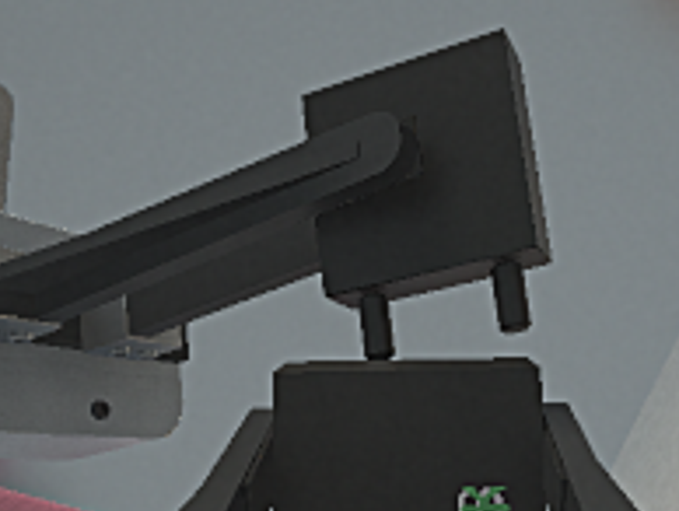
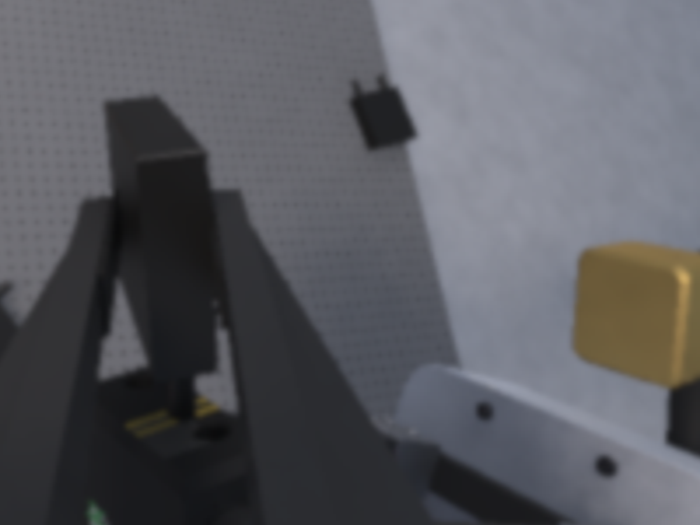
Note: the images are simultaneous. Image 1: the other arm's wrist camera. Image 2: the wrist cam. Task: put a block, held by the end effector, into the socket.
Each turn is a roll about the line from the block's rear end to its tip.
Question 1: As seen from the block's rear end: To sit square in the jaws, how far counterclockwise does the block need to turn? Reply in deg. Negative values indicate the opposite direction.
-11
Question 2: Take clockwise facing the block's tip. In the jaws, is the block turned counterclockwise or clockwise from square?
clockwise
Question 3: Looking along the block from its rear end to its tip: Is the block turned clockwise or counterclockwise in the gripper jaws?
counterclockwise
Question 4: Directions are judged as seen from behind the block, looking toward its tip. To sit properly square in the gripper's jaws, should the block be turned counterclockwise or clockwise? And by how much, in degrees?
11 deg clockwise
